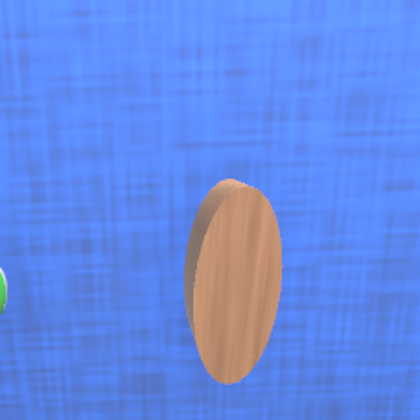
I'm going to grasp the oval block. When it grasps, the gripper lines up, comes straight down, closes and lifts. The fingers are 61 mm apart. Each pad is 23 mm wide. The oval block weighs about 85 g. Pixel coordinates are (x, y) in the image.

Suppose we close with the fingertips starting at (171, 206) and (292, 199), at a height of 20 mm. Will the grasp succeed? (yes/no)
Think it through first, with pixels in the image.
Way in: clear.
The fingers overlap it by 23 mm from their tips.
Width at the pads: 34 mm
Once gripped, the pads press on it about 20° from head-on.
Weight: about 85 g
Center of mass: (228, 279), 40 mm horizontally from the middle of where it's gripped
The pads can hold that.
Answer: yes
